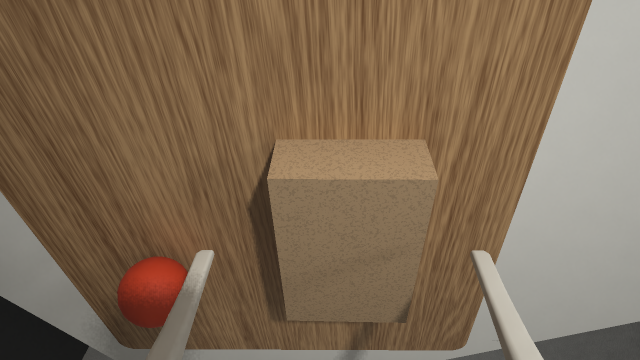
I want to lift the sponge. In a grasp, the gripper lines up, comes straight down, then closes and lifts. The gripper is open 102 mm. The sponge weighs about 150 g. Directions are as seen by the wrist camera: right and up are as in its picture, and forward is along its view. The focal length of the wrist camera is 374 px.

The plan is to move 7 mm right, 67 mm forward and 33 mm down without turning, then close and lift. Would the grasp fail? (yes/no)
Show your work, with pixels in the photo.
Open fingertips: (258, 286) and (434, 287)
Their height above the table: 10 mm
Way in: clear.
The fingers overlap it by 18 mm from their tips.
Width at the pads: 64 mm
Once gripped, the pads press on it head-on.
Weight: about 150 g
Center of mass: (347, 240), 45 mm horizontally from the middle of where it's gripped
The pads can hold that.
Answer: no
